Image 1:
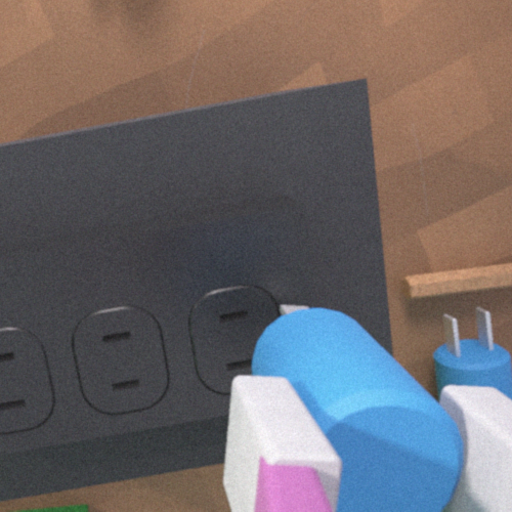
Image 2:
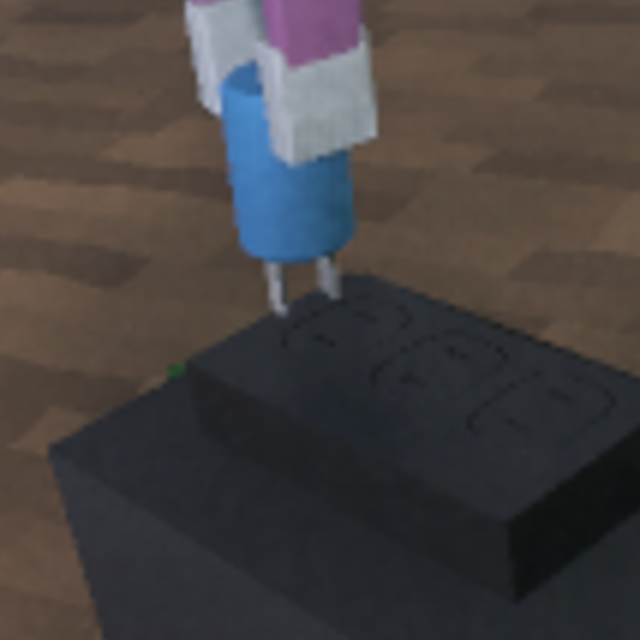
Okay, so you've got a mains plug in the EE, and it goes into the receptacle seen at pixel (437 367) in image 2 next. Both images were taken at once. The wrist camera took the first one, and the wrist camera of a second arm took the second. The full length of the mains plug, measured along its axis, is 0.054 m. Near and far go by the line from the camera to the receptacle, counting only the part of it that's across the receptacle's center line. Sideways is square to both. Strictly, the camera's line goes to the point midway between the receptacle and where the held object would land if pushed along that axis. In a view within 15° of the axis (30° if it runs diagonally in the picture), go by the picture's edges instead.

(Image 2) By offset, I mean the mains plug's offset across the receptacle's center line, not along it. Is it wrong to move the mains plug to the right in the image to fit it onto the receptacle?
No

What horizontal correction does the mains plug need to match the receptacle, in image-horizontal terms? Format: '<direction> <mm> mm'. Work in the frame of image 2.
right 26.3 mm

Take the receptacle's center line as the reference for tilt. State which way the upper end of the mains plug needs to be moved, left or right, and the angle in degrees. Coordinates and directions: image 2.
Left, 3 degrees

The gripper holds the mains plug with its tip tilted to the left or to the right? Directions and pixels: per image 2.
The tip is tilted to the left.

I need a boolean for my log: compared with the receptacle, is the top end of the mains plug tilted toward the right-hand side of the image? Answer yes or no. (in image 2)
yes

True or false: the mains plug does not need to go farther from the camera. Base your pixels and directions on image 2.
True

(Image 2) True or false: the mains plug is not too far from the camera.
False

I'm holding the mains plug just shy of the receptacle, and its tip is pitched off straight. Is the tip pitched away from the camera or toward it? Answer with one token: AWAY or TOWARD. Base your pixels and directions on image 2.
AWAY

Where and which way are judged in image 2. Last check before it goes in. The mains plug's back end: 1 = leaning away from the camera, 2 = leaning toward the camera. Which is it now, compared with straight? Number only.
2

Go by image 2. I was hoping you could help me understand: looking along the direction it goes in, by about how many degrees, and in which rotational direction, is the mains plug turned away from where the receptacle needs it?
13° clockwise
